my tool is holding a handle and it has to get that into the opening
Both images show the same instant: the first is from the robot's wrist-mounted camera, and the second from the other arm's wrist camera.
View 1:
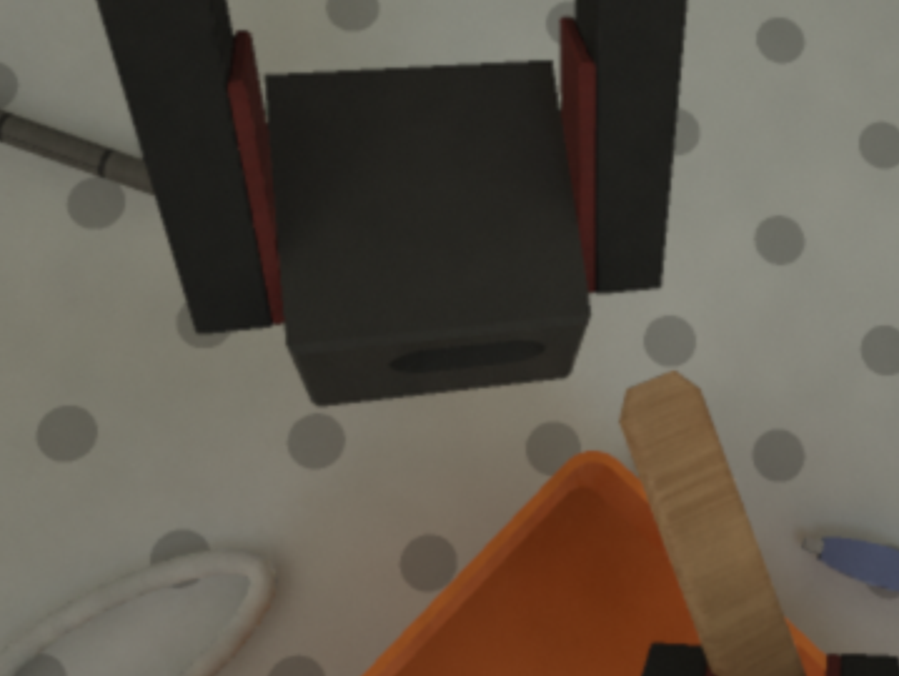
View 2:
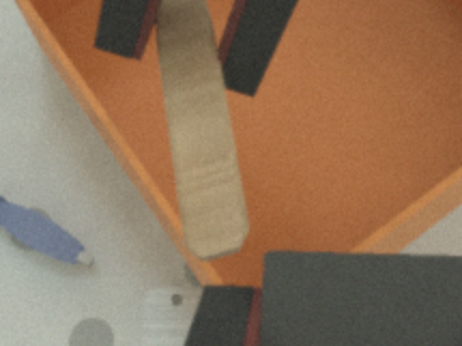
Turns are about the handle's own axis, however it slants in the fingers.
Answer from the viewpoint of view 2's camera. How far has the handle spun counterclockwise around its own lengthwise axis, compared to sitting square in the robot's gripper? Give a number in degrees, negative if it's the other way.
31
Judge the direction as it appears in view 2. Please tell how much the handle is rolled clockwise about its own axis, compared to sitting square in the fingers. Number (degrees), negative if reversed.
-31
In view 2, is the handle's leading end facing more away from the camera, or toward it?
toward
